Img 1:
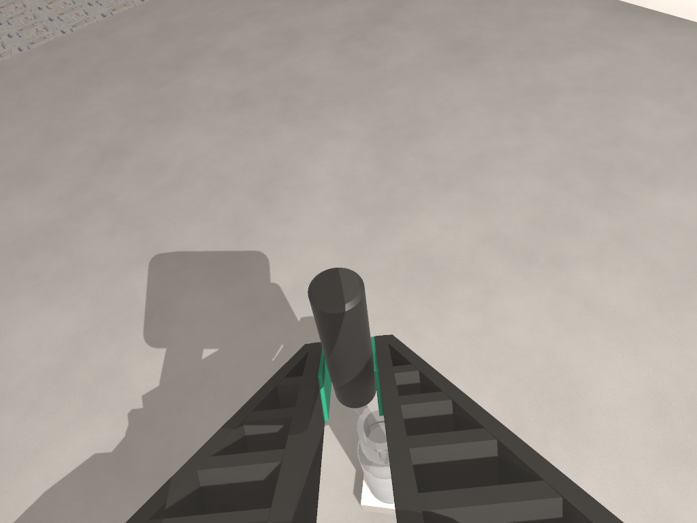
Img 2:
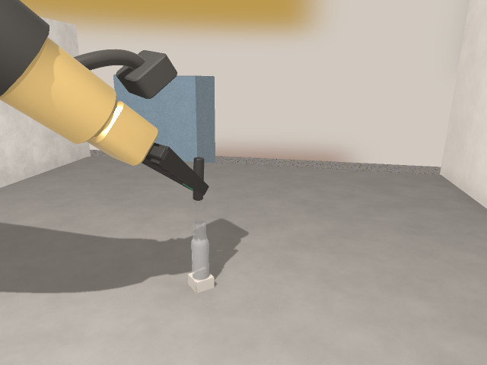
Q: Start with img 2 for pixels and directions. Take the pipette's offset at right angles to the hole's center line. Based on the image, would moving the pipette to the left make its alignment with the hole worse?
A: Yes
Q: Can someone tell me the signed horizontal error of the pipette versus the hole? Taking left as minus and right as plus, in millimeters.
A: -2.0 mm
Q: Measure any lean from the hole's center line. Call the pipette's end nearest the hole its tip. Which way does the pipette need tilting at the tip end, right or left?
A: Right
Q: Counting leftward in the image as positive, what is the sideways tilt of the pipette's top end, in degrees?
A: -3°
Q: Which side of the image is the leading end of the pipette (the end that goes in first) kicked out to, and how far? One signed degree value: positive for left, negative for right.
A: 3°
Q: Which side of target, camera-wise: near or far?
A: Far.
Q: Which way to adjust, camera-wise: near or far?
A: Near.
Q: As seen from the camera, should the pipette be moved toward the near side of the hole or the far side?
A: near
